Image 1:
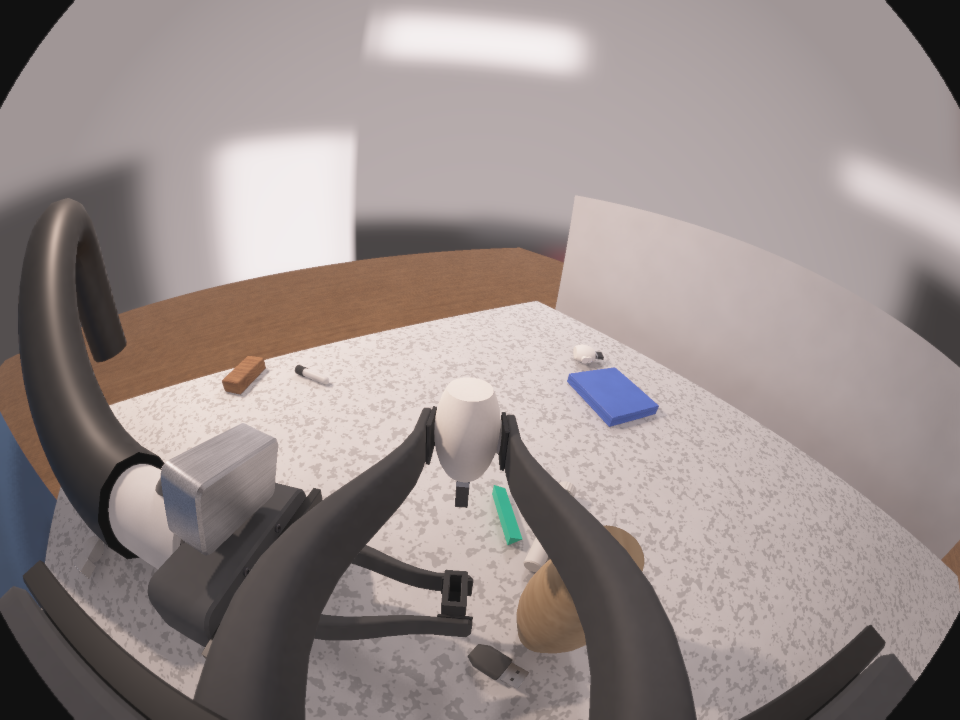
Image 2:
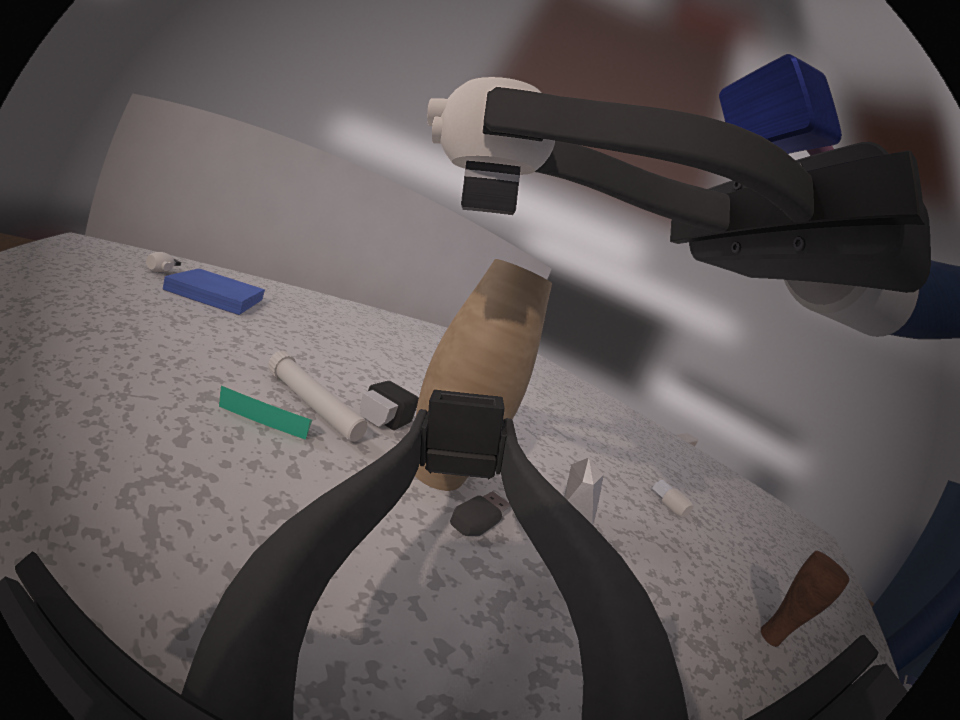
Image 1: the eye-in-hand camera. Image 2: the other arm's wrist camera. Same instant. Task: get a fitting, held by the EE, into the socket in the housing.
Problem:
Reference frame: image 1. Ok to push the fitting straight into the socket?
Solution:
Yes. It's lined up and straight, so slide it straight in.
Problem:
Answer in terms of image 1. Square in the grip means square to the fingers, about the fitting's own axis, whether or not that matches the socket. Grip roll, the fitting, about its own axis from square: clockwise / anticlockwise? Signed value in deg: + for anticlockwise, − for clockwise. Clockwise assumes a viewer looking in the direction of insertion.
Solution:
0
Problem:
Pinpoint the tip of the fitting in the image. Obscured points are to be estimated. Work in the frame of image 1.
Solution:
[462, 495]
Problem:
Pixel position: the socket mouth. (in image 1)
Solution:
[455, 587]
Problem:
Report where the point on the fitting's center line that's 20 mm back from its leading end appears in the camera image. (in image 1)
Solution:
[465, 445]
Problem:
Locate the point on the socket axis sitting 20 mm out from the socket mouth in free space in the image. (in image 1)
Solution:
[457, 558]
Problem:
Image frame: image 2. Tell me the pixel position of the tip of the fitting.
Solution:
[488, 210]
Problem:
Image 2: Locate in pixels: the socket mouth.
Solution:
[467, 398]
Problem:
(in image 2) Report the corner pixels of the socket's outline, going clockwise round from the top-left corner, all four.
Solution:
[441, 393], [494, 398], [494, 404], [439, 399]
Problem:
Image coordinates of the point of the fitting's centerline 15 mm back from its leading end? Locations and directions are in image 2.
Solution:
[493, 160]
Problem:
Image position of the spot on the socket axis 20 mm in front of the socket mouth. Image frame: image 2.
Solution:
[474, 330]
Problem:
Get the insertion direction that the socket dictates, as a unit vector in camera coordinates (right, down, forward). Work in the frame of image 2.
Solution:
[-0.11, 0.97, 0.22]
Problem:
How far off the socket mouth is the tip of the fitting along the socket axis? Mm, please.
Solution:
53.0 mm
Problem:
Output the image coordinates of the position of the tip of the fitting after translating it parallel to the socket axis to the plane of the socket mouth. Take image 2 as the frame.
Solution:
[467, 398]
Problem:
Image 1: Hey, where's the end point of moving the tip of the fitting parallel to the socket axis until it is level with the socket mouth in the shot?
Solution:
[455, 587]
